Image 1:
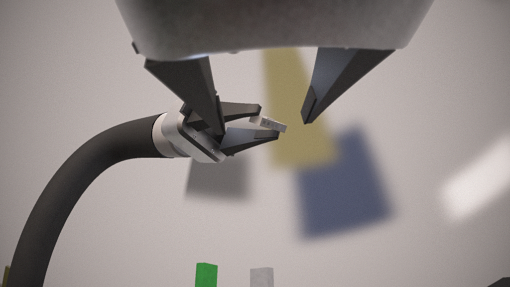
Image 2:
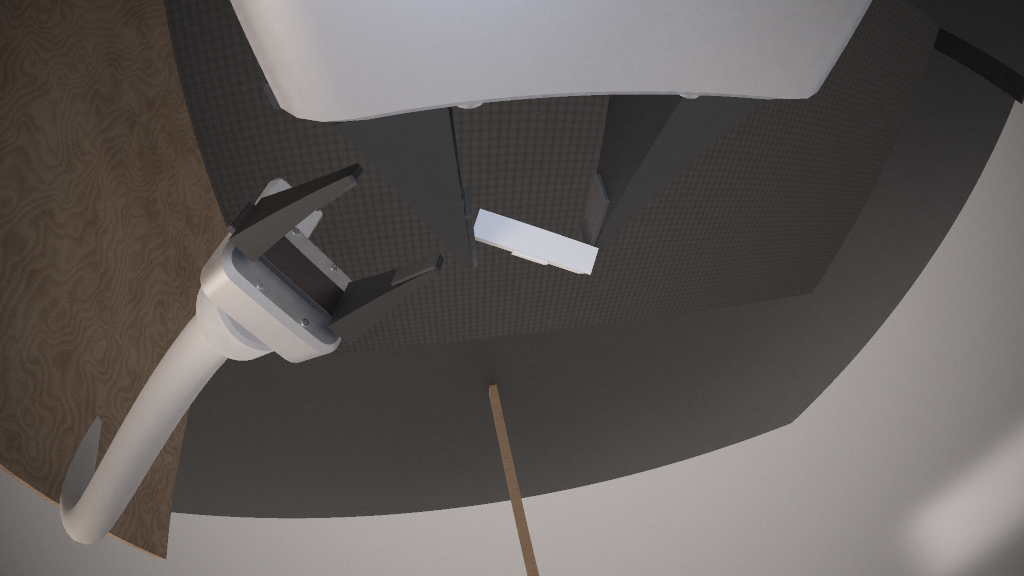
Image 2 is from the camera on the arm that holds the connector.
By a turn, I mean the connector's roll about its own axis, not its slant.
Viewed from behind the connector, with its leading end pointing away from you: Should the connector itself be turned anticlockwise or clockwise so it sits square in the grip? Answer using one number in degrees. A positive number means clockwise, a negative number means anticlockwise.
-25
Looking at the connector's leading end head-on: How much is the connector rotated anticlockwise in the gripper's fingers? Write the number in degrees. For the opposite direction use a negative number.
+25
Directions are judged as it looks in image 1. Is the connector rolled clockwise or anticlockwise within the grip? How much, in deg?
anticlockwise, 25°
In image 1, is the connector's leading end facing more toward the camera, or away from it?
toward
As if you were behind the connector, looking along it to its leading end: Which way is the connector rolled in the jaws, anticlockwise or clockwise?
clockwise
